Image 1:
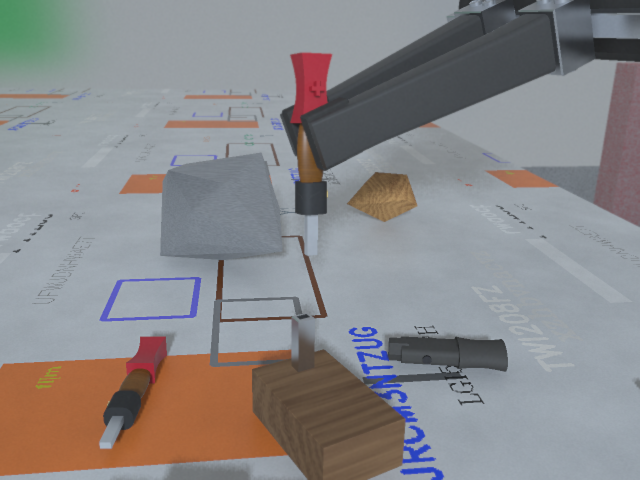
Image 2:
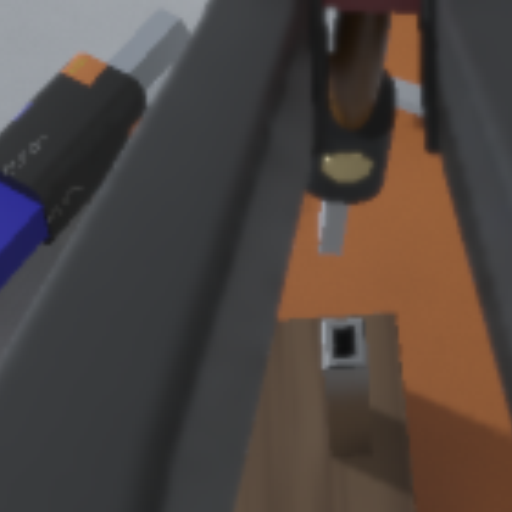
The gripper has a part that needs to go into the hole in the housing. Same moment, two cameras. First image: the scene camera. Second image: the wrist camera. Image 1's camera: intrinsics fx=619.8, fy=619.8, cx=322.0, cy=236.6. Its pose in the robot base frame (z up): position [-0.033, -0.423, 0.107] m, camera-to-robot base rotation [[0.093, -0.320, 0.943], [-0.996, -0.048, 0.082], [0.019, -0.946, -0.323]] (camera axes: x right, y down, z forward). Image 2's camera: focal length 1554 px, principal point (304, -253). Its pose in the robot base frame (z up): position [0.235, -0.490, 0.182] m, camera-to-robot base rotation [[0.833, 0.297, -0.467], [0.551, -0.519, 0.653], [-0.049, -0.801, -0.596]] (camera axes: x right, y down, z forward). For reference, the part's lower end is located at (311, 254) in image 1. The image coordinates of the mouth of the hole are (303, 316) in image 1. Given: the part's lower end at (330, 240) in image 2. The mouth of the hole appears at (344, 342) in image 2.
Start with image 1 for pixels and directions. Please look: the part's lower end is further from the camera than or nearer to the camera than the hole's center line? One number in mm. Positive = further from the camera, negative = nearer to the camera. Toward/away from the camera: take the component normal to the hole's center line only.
+0.3

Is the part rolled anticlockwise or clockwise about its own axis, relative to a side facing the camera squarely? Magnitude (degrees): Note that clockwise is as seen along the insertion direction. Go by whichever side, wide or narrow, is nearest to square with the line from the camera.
Hard to tell from this view: probably between 13° anticlockwise and 56° anticlockwise. I'd look again from closer, or from another side.

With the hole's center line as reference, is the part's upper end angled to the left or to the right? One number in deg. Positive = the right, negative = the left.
-1

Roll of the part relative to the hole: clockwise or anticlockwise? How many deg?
Can't tell exactly from this view: somewhere between 10° clockwise and 19° anticlockwise. I'd look again from closer, or from another side.

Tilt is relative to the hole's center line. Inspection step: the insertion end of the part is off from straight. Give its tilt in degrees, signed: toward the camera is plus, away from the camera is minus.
8°

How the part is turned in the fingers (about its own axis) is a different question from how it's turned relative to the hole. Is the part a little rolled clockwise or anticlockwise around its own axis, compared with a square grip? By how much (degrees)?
Unclear from this view: somewhere between 25° clockwise and 4° anticlockwise. I'd look again from closer, or from another side.
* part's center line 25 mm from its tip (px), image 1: (311, 184)
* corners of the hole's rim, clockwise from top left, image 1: (296, 316), (306, 314), (310, 317), (300, 319)
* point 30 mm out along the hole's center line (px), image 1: (304, 239)
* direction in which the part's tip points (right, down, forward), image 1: [0.00, 0.98, 0.20]
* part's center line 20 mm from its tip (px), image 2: (345, 132)
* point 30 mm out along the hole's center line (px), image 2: (335, 190)
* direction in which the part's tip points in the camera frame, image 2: [-0.07, 0.77, 0.63]
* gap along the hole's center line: 24.1 mm
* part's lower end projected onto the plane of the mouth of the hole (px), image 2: (337, 359)
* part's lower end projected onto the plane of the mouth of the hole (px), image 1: (310, 316)
